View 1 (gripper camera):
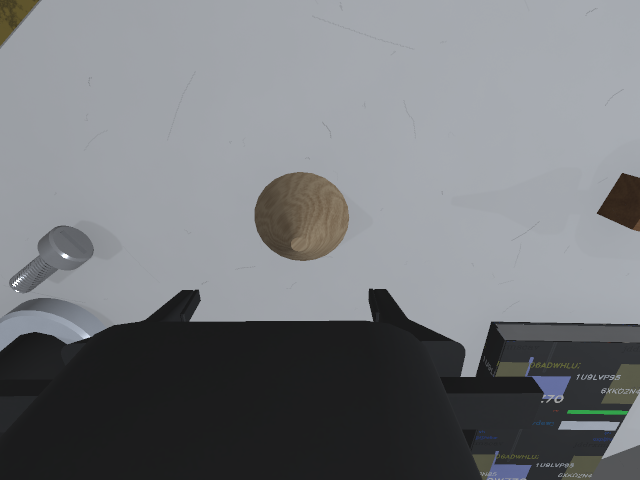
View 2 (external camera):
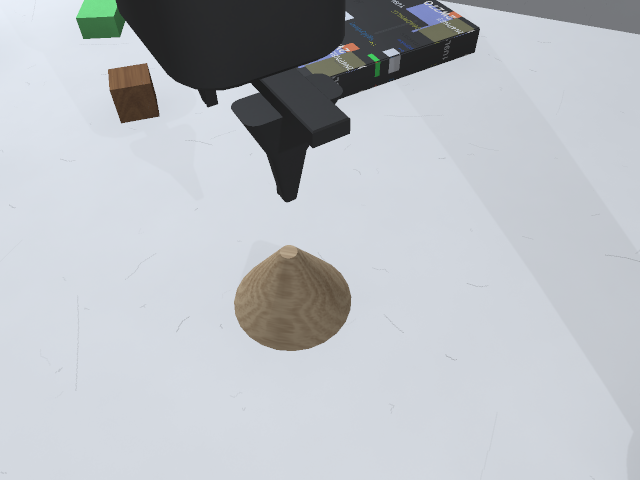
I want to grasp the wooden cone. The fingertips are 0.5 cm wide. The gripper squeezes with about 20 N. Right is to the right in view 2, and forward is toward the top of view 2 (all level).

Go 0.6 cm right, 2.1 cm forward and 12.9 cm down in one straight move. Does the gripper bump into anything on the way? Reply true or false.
true
